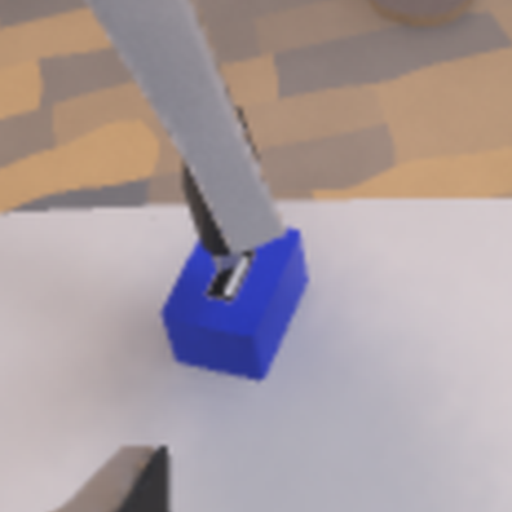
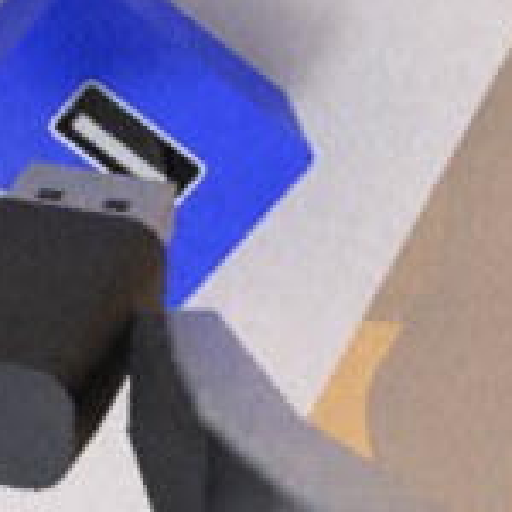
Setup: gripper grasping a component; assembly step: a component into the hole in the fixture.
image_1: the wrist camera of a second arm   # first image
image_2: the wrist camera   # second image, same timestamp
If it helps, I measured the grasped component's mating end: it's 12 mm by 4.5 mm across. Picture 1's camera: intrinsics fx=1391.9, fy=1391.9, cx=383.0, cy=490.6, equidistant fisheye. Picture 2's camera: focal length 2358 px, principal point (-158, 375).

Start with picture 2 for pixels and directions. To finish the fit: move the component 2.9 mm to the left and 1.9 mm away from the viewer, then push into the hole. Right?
No. That move goes the wrong way. Swing the component's back end 20 degrees to the right, pivoting on its tip. Roll it 37 degrees clockwise, as seen from its back end. Shift the component 2.9 mm to the right and 1.9 mm away from the viewer. Then guide it straight in.
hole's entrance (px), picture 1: (231, 272)
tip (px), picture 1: (219, 239)
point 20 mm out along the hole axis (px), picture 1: (214, 200)
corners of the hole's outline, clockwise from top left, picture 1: (231, 245), (255, 250), (231, 300), (206, 295)
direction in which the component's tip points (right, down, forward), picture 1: [-0.12, 0.23, 0.97]
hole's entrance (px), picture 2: (127, 148)
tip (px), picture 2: (101, 196)
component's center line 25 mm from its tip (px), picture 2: (5, 341)
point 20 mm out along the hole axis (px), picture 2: (151, 240)
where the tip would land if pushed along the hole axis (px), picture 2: (88, 136)
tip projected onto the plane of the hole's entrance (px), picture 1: (230, 287)
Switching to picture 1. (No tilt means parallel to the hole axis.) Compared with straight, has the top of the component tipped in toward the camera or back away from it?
It has tipped 20 degrees in toward the camera.
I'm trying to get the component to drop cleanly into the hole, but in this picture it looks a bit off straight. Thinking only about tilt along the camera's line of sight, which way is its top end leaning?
Toward the camera
